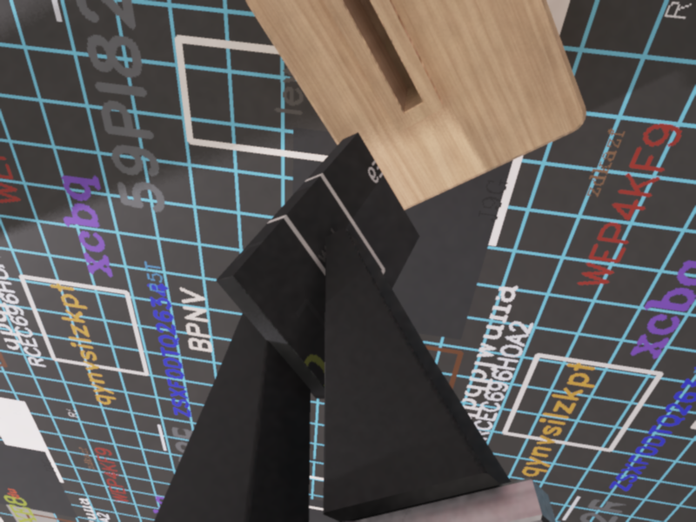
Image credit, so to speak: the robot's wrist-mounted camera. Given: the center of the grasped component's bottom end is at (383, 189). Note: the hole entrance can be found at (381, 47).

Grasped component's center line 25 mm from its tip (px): (353, 232)
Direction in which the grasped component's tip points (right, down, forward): [0.41, -0.63, 0.66]
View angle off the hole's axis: 12°
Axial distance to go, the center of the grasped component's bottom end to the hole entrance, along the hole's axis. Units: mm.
Can't tell exactly from nearly end-on: probably 10 to 28 mm. A side view would help.
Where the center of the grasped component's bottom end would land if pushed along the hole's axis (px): (386, 172)
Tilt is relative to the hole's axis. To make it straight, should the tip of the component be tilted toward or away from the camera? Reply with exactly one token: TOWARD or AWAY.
AWAY
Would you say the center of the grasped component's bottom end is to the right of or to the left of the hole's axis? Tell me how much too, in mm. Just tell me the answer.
12 mm right
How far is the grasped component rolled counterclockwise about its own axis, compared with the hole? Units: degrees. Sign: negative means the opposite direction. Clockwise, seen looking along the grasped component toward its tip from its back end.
0
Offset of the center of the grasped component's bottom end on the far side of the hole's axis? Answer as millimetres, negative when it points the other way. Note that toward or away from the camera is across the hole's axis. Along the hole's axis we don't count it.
41
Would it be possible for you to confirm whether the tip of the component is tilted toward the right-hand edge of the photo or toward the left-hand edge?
It is tilted toward the right-hand edge.
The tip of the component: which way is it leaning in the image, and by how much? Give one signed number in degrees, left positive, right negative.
-14°
